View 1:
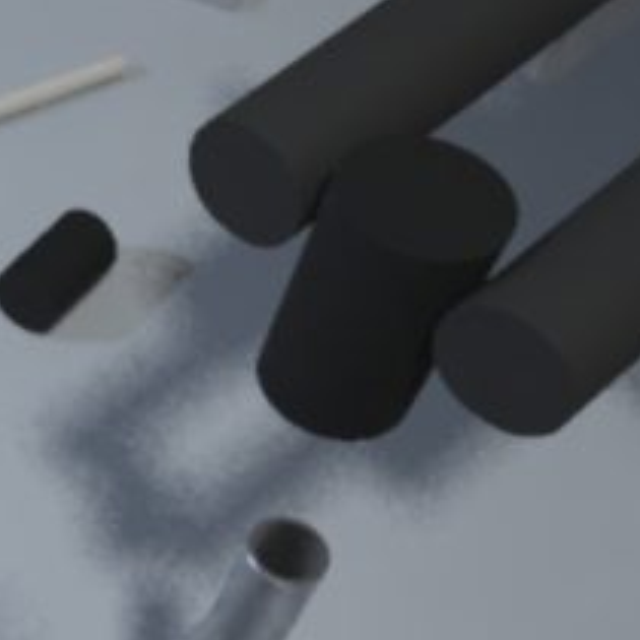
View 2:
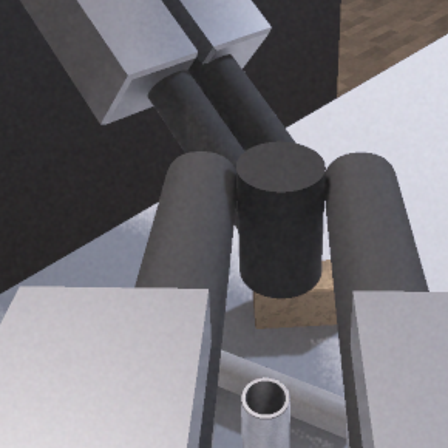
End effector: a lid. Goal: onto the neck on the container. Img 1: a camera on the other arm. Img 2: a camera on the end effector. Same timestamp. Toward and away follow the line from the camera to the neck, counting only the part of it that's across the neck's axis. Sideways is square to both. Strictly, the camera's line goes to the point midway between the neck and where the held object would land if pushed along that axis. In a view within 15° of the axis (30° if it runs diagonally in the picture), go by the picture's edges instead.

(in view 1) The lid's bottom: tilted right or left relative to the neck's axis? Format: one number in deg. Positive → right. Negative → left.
0

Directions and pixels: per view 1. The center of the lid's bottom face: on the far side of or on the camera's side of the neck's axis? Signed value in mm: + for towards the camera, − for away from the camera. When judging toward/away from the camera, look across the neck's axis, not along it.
2.7

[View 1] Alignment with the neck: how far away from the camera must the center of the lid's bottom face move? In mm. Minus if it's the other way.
2.7

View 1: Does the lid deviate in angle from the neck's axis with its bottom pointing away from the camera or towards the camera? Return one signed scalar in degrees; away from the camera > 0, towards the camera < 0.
0

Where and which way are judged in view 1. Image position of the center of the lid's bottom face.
(332, 381)

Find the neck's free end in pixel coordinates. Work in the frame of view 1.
(288, 550)

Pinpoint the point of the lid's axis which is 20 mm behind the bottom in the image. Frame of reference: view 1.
(408, 231)

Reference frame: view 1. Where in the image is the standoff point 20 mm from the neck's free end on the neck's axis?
(344, 448)

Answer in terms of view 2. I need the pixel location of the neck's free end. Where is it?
(265, 397)

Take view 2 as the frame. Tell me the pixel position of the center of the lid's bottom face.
(280, 270)

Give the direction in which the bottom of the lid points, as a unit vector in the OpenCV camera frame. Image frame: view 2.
[0.02, 0.88, 0.48]

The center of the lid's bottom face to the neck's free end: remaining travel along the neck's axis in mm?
30.9 mm

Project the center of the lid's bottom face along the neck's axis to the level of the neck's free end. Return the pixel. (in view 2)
(280, 382)

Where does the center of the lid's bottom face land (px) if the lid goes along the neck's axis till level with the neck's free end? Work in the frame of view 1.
(248, 550)

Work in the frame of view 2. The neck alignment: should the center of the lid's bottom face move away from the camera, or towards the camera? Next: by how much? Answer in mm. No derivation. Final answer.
towards, 3.8 mm

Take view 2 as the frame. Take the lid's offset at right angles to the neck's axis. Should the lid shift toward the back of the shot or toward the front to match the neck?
Toward the front
